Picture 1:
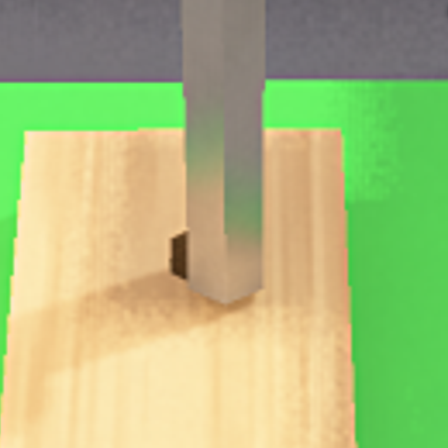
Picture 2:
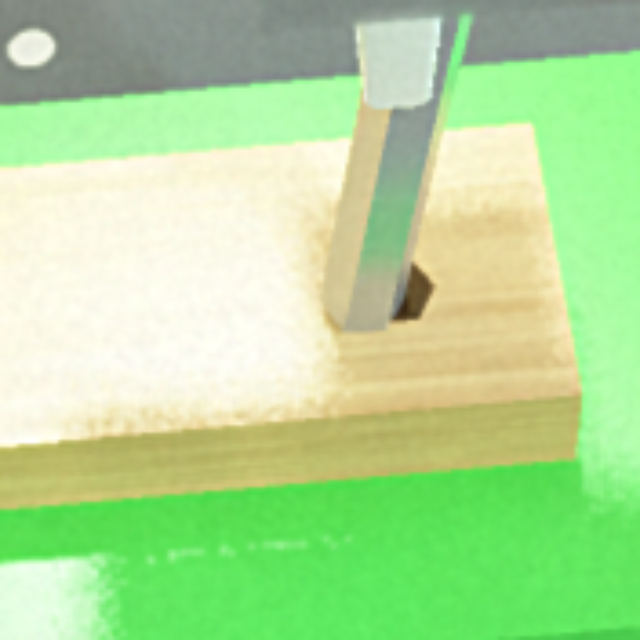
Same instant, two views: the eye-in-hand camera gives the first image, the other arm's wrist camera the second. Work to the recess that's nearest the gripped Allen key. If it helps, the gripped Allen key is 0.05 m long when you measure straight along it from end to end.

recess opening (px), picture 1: [207, 255]
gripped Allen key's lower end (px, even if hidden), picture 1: [225, 278]
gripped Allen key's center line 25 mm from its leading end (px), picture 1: [223, 31]
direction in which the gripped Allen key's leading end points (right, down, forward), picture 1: [0.00, 0.75, 0.66]
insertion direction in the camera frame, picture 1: [0.00, 0.65, 0.76]
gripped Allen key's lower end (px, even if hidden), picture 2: [360, 304]
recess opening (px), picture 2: [392, 289]
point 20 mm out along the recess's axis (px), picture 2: [391, 140]
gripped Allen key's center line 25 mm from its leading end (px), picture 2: [402, 111]
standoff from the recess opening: 1 mm
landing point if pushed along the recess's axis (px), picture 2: [360, 307]
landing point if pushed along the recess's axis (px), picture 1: [225, 282]
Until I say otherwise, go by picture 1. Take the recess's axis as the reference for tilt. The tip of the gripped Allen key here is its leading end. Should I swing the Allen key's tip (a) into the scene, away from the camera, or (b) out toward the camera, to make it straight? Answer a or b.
a
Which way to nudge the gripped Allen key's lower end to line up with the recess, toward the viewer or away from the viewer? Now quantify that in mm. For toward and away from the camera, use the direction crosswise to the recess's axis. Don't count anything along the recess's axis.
away, 3 mm
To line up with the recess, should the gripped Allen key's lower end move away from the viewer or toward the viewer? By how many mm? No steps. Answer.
away, 3 mm
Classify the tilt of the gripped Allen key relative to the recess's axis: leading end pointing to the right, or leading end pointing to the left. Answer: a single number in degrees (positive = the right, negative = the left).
0
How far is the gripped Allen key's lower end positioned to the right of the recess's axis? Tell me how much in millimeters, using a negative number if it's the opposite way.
1
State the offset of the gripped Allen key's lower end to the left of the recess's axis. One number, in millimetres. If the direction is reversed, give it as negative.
-1
